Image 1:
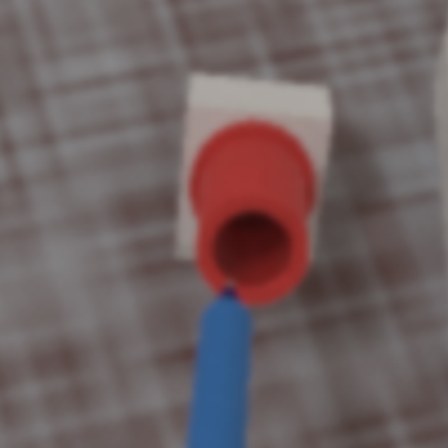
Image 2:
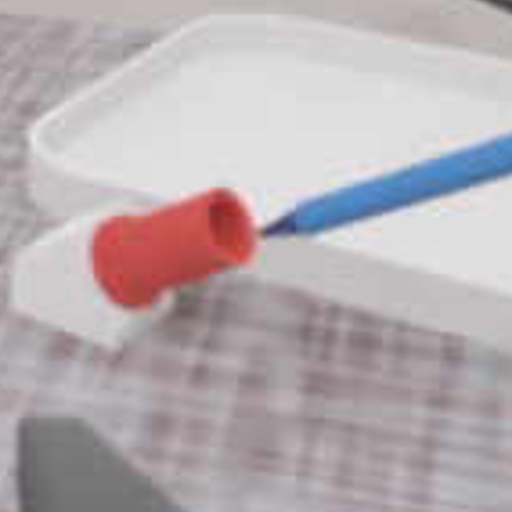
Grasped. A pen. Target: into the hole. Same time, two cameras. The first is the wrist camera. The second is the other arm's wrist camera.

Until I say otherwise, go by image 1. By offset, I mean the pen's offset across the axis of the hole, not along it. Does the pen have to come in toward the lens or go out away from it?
in
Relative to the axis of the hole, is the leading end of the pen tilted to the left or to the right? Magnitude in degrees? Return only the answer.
Right, 1.2°
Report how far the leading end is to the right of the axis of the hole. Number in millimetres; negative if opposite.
-3.4
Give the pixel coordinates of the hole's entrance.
[252, 251]
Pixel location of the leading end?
[229, 282]
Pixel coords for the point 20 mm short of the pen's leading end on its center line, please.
[225, 341]
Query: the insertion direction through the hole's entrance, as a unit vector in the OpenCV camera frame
[0.02, -0.58, 0.82]
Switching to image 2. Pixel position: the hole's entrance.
[229, 226]
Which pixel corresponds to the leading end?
[249, 236]
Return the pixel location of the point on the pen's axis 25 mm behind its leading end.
[352, 204]
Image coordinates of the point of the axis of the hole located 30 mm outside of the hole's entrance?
[349, 183]
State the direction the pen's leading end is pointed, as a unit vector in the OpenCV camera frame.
[-0.66, 0.22, 0.72]
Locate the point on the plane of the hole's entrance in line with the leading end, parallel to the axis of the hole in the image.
[228, 244]
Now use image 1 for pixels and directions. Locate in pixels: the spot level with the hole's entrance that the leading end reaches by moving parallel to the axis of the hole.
[230, 267]
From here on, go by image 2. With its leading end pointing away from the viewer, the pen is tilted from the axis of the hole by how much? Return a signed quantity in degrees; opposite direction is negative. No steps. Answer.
0.9
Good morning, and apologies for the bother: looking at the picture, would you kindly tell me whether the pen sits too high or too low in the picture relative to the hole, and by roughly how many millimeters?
Too low, by 3.4 mm
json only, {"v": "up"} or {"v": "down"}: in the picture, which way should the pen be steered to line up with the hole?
{"v": "up"}
